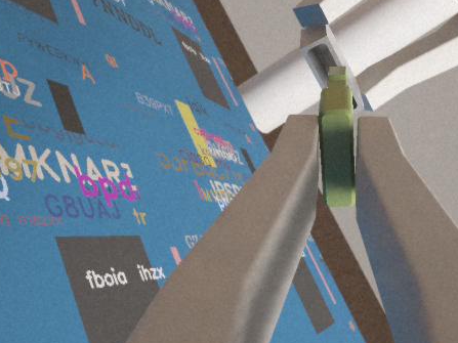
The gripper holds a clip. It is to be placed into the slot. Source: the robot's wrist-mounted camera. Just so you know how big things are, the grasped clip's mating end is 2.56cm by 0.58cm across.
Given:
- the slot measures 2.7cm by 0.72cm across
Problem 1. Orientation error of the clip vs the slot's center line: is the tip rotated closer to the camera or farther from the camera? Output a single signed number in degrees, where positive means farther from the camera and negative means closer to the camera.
-1.4

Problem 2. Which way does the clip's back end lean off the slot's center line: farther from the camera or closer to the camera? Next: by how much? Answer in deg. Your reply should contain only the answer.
1.4° farther

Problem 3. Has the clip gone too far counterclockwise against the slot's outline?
No

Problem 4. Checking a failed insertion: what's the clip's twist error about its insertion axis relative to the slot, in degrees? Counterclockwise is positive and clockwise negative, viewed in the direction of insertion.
-23.9°

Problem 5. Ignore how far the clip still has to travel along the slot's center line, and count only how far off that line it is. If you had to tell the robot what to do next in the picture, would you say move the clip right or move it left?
I'd say move it left.

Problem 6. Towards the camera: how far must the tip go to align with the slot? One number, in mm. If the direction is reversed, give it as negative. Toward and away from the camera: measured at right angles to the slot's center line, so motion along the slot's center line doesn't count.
+3.1

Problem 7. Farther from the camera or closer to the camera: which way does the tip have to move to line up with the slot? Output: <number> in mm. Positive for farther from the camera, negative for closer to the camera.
-3.1

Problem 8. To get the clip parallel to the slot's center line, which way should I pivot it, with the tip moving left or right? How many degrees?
3.8° left

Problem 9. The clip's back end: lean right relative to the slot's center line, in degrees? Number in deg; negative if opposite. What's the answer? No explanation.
-3.8

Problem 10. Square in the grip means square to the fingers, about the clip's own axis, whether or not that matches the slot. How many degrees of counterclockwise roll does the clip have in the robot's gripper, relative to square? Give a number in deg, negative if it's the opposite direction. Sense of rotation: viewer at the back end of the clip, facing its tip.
+3.8

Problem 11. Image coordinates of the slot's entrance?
(333, 79)

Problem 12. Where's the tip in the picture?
(338, 99)

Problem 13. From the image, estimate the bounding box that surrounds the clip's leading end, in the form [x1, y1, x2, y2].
[328, 65, 348, 130]

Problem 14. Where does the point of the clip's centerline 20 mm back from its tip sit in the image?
(338, 126)

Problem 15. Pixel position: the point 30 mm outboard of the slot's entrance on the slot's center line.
(337, 114)

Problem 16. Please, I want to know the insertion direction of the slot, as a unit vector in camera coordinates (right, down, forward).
[-0.01, -0.42, 0.91]

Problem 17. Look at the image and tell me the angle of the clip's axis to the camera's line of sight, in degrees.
23.7

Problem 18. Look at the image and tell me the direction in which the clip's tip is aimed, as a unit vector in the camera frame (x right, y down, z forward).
[0.06, -0.45, 0.89]

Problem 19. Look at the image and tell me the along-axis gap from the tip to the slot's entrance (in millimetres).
10.6

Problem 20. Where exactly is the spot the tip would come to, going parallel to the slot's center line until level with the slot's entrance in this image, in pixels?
(337, 87)
